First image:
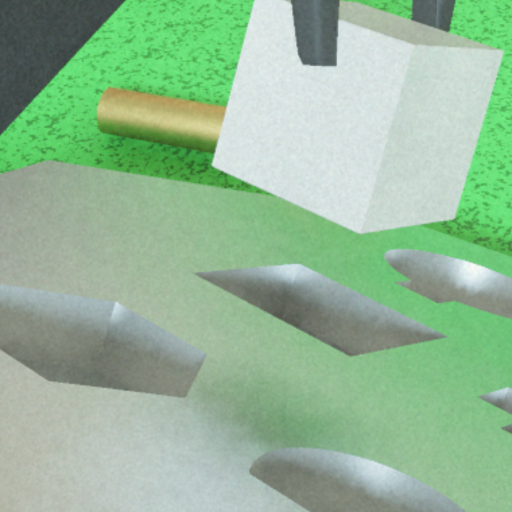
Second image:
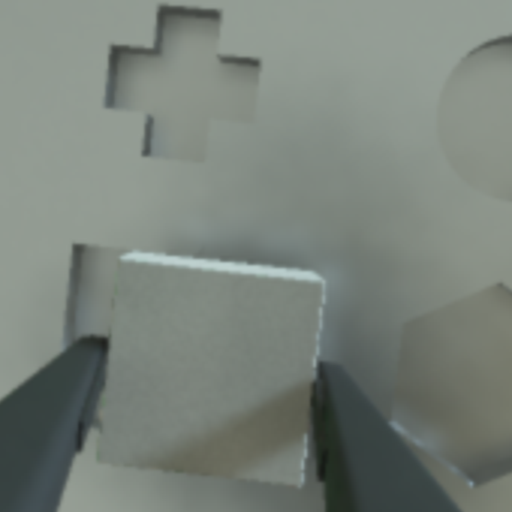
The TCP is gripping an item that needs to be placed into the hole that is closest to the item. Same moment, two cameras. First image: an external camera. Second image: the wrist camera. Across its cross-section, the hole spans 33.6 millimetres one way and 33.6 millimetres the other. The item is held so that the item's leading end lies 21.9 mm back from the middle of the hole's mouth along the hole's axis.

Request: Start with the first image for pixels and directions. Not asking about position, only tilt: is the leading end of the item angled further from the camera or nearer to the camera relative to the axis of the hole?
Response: Further

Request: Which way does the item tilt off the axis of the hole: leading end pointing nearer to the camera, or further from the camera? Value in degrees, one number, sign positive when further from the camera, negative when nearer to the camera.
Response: +3.0

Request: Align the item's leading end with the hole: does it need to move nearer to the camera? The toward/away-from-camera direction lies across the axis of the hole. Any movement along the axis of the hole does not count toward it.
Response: No

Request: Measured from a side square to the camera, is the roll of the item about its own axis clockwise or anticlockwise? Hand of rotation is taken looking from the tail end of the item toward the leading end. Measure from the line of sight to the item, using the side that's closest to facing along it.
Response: Clockwise

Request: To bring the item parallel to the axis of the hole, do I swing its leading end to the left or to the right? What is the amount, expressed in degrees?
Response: 1.6° left

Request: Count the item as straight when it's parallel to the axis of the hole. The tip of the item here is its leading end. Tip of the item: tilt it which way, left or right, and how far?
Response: 1.6° to the left
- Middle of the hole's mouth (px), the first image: [322, 305]
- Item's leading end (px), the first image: [334, 193]
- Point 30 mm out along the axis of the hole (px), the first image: [373, 142]
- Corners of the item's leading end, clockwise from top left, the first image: [211, 166], [313, 159], [453, 219], [360, 234]
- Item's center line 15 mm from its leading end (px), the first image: [358, 106]
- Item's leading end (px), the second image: [212, 350]
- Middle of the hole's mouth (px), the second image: [152, 344]
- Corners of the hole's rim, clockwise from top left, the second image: [72, 243], [254, 263], [233, 446], [53, 423]
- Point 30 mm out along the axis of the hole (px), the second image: [130, 363]
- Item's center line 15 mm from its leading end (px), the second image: [211, 360]
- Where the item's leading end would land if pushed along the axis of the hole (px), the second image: [221, 337]
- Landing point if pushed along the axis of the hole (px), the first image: [295, 317]
